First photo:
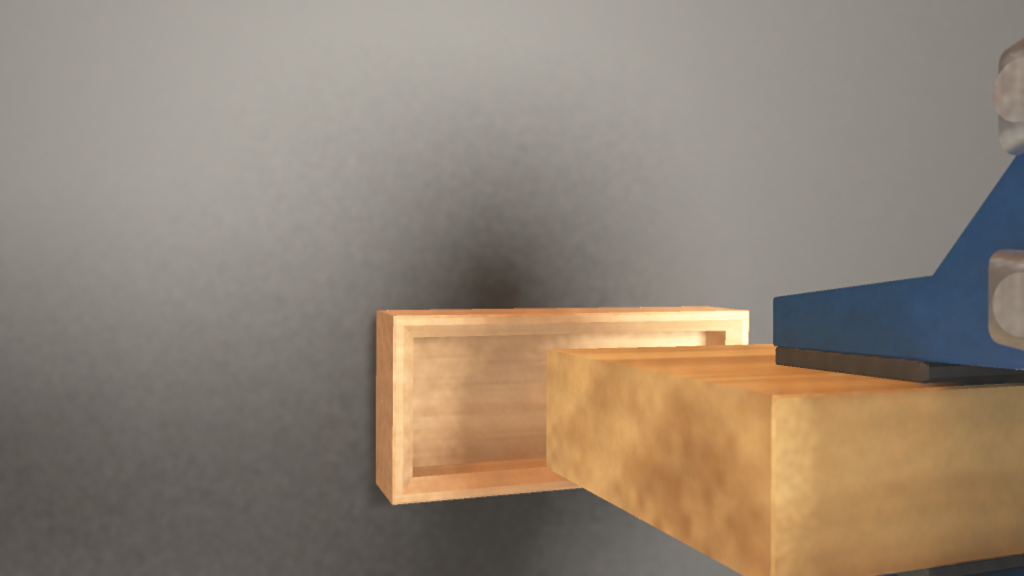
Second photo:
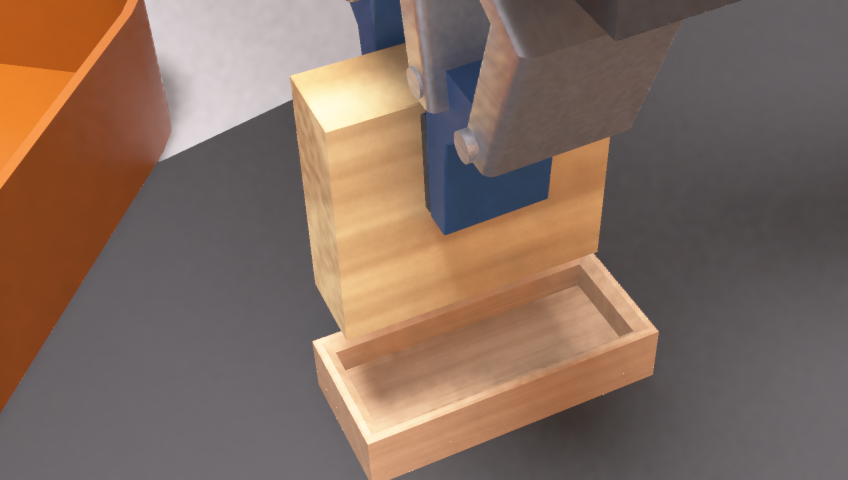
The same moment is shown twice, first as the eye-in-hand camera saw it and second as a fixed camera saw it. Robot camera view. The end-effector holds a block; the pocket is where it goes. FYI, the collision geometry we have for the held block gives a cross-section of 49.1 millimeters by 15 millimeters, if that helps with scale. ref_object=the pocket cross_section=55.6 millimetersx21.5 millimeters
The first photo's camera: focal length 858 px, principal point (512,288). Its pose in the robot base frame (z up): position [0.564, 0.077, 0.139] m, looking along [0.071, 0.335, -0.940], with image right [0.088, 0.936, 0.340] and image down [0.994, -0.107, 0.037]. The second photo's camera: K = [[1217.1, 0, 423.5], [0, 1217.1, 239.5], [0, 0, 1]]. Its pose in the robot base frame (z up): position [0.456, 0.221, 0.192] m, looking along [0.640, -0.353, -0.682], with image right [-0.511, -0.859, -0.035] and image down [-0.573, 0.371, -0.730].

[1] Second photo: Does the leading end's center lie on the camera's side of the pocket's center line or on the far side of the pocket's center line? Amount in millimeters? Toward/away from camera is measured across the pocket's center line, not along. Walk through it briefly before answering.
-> The second photo: leading end at (457,268), pocket at (485,335)
The first photo: leading end at (712,399), pocket at (584,401)
Let g be the gap along the axis, d the offset away from the second photo's camera, and s the offset to the right in the second photo
s ≈ -5.0 mm
In the second photo it looks 12.0 mm out along the axis: 0.67 g + 0.74 d + 0.01 s = 12.0
In the first photo it looks -6.4 mm across the axis (down is positive): 1.0 d - 0.07 s = -6.4
Solving: g = 25.4 mm, d = -6.8 mm
Final answer: camera's side, 6.8 mm

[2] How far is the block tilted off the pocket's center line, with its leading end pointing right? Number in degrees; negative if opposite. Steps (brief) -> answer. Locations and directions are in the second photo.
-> Leading end at (457,268)
10 mm back along its center line: (457,228)
If it were straight, that would be at (456,227)
The difference has a component of 0.8 px right
At about 5.74 px/mm, that's 0.8 / 5.74 = 0.1 mm
Its back end leans asin(0.1 / 10) = 1° that way, so its leading end points left
Final answer: -1

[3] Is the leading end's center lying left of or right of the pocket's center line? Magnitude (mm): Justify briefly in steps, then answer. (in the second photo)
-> Leading end at (457,268), pocket at (485,335)
Gap along the axis ≈ 25.2 mm
Pushed straight in, it lands at (459,361)
Its miss has a component of 25.7 px left
Scale that way ≈ 5.1 px/mm
Offset = 25.7 / 5.1 = 5.0 mm
Final answer: left, 5.0 mm

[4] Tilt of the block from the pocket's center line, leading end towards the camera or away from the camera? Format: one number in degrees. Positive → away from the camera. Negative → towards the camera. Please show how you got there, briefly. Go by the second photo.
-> Leading end at (457,268)
10 mm back along its center line: (457,228)
If it were straight, that would be at (456,227)
The difference has a component of 1.0 px towards the camera
At about 3.88 px/mm, that's 1.0 / 3.88 = 0.3 mm
Its back end leans asin(0.3 / 10) = 2° that way, so its leading end points away from the camera
Final answer: 2
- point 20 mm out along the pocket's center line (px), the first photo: (644,424)
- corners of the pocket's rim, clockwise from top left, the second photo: (334,345), (579,257), (634,324), (377,423)
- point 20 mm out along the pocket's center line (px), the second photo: (484,262)
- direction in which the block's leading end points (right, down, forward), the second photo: [0.02, 0.71, 0.70]
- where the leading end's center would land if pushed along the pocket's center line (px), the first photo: (626,375)

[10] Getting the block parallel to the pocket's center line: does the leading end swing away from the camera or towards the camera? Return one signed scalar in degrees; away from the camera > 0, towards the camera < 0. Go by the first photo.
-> -1

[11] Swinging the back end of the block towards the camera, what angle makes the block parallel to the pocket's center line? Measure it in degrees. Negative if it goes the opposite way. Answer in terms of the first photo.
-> -1
